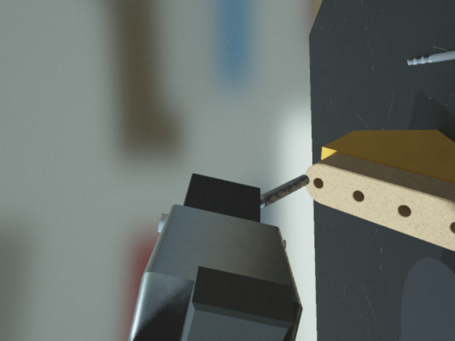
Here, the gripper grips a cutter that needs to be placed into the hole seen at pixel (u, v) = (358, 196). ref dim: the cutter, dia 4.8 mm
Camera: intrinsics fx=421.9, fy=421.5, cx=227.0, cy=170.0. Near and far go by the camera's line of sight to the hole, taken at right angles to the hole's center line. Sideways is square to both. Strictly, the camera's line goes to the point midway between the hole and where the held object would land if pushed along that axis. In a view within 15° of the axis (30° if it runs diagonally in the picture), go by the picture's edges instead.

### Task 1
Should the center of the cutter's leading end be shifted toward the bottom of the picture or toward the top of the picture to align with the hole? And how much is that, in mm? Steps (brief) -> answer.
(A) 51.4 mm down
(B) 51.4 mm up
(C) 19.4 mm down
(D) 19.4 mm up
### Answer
Leading end at (305, 179), hole at (358, 196)
Gap along the axis ≈ 38.9 mm
Pushed straight in, it lands at (350, 153)
Its miss has a component of 40.3 px toward the top of the picture
Scale that way ≈ 2.08 px/mm
Offset = 40.3 / 2.08 = 19.4 mm
So: C
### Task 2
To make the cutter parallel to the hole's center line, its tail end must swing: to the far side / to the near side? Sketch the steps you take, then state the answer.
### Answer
Leading end at (305, 179)
20 mm back along its center line: (278, 193)
If it were straight, that would be at (276, 196)
The difference has a component of 3.1 px to the near side
At about 1.87 px/mm, that's 3.1 / 1.87 = 1.7 mm
Its tail end leans asin(1.7 / 20) = 5° that way, so its leading end points to the far side
So: Far side
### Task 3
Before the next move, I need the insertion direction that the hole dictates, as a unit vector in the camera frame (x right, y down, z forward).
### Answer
[0.68, -0.31, 0.67]
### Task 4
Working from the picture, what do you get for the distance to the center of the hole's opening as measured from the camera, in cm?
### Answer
21.8 cm
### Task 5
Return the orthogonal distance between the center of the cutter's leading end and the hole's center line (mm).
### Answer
21.9
